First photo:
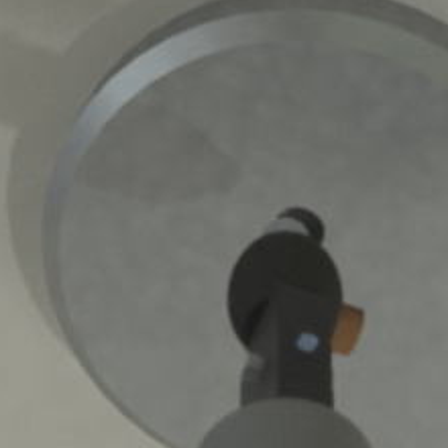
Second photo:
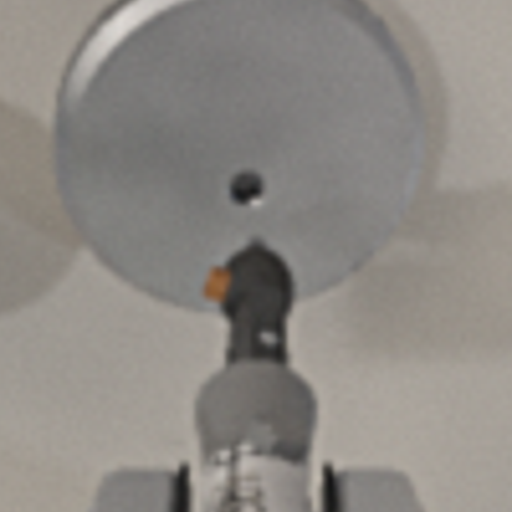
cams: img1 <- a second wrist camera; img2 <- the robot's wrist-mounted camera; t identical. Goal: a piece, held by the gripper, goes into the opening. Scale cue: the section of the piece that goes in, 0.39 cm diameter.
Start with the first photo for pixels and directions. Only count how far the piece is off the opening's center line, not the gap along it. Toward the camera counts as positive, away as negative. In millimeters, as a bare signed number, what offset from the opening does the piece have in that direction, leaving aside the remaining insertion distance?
3.8
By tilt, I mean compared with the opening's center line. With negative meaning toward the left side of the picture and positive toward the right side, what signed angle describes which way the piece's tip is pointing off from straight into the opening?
-7°
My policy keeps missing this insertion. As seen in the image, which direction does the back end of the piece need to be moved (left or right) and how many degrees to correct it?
Left, 7 degrees
